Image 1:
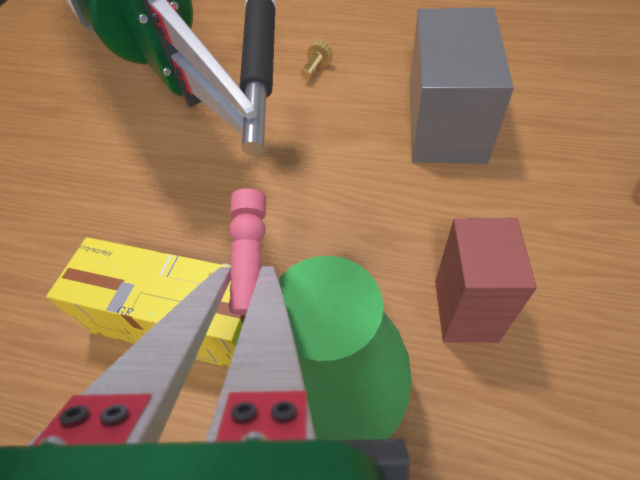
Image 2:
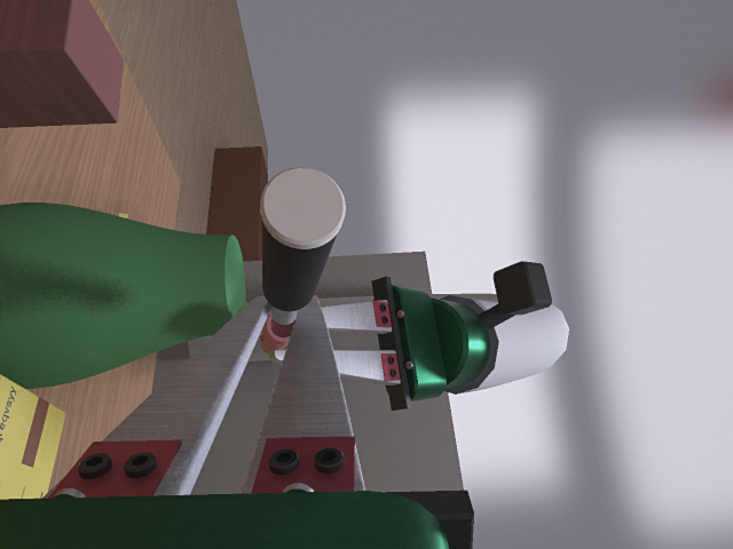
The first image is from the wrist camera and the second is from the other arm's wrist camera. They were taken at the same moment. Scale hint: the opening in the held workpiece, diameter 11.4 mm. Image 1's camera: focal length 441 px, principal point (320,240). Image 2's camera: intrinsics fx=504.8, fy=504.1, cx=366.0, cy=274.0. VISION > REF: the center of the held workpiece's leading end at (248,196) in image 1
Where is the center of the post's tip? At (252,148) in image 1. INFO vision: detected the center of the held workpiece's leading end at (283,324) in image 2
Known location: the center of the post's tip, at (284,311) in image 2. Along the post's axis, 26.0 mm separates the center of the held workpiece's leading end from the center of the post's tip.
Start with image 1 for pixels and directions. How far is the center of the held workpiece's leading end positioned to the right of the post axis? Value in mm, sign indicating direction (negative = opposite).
0
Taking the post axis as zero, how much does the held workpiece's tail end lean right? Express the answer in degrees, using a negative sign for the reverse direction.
1
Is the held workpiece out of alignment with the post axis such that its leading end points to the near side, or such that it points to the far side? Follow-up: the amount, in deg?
near side, 5 deg
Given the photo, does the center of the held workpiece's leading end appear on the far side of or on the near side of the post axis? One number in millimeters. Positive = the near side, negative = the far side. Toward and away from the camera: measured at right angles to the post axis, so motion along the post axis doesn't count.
0
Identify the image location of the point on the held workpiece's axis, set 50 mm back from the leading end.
(244,309)
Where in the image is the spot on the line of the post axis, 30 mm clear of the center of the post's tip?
(249,204)
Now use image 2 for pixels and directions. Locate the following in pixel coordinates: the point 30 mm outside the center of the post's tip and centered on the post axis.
(281,325)
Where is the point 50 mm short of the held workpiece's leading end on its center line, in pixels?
(271,343)
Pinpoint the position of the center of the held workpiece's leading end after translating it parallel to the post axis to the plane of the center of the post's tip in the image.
(286,311)
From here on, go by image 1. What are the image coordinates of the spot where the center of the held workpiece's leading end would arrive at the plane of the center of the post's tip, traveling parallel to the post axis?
(251,147)
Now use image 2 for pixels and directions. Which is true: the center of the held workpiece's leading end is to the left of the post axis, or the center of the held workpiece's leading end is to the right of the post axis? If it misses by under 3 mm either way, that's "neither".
neither
